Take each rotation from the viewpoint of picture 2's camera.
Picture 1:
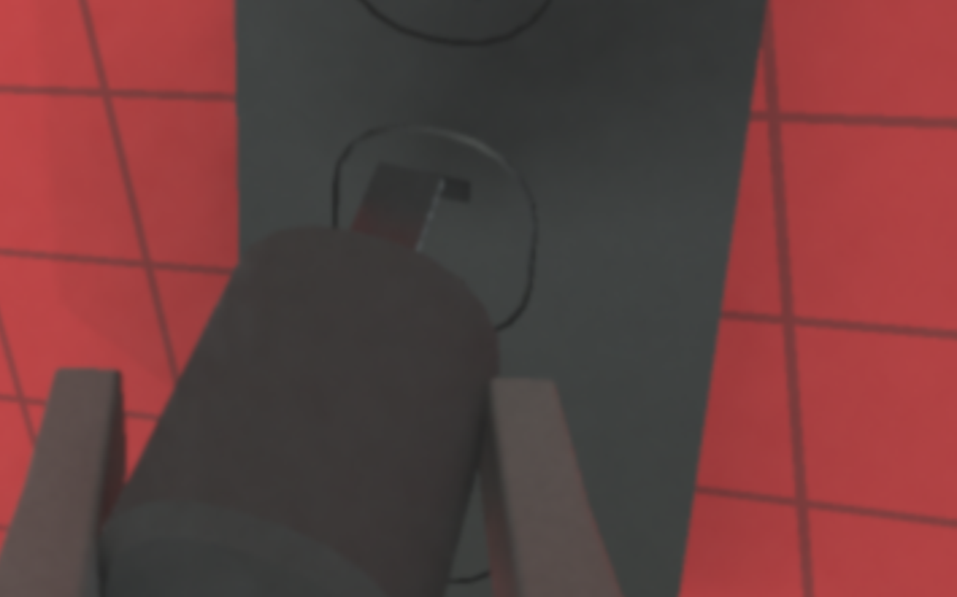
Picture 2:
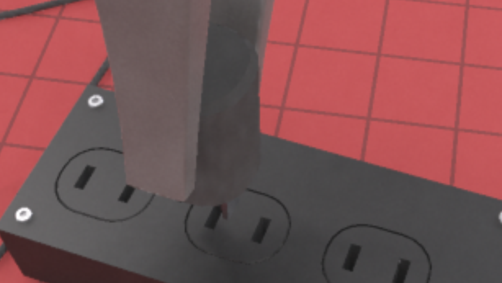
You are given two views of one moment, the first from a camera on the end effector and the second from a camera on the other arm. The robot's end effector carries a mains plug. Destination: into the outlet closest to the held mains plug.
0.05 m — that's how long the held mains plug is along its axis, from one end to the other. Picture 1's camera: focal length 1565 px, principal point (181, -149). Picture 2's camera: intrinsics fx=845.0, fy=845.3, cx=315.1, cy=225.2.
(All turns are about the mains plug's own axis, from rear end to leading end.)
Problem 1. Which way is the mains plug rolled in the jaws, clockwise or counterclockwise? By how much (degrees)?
Clockwise, 3 degrees
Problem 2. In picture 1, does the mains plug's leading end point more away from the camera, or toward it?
Away
